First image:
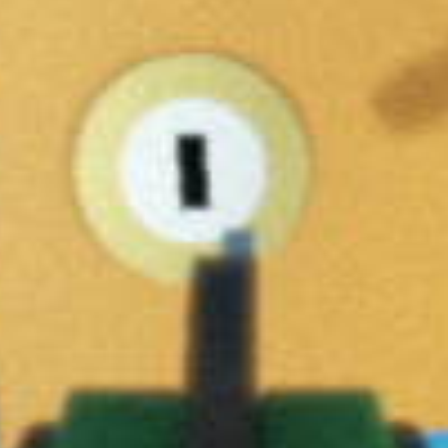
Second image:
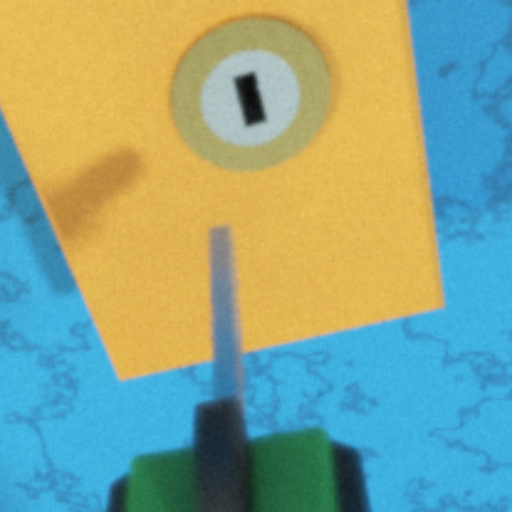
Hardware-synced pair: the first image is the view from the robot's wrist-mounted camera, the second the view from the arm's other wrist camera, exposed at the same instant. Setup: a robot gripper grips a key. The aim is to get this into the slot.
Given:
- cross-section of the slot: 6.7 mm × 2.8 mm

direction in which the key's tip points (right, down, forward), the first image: [0.03, -0.40, 0.92]

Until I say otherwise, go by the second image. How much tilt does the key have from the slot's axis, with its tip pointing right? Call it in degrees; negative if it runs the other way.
-1
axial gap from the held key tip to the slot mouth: 26.0 mm
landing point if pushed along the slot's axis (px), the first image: [236, 163]

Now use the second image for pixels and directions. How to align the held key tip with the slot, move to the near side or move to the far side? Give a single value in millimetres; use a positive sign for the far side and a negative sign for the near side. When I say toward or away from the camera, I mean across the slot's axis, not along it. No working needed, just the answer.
-1.3

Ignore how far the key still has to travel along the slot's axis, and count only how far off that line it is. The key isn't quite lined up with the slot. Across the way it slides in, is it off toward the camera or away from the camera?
away

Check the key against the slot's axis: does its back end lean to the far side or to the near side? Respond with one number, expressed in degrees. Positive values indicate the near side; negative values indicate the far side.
1
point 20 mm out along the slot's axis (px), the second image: [253, 191]

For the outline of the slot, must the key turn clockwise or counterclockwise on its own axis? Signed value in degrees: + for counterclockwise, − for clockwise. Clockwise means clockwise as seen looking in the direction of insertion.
4
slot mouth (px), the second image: [250, 99]
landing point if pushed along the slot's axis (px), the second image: [221, 111]
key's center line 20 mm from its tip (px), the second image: [228, 349]
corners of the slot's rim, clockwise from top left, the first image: [173, 133], [206, 130], [212, 209], [179, 211]
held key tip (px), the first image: [239, 238]
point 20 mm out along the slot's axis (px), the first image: [189, 228]
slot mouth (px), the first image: [192, 171]
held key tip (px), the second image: [223, 234]
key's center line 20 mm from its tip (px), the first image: [233, 323]
